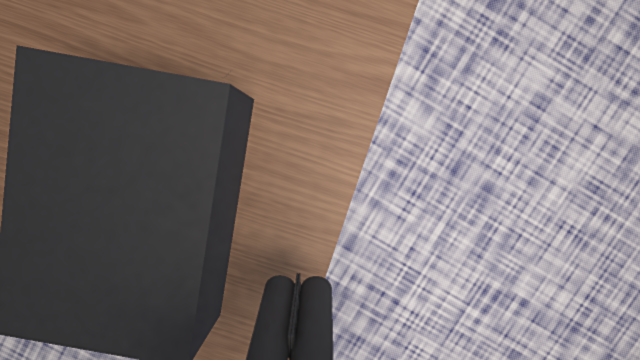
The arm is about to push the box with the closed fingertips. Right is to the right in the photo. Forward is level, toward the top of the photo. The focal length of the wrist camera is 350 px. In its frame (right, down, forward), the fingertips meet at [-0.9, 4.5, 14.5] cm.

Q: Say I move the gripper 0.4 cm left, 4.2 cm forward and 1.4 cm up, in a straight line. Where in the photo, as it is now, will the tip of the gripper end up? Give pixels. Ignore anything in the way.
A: [284, 191]

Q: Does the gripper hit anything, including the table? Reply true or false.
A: false

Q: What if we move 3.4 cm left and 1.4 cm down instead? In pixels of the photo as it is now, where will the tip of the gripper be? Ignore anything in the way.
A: [227, 274]

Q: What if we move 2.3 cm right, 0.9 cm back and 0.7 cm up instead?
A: [354, 316]

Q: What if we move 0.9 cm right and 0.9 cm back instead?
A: [321, 308]
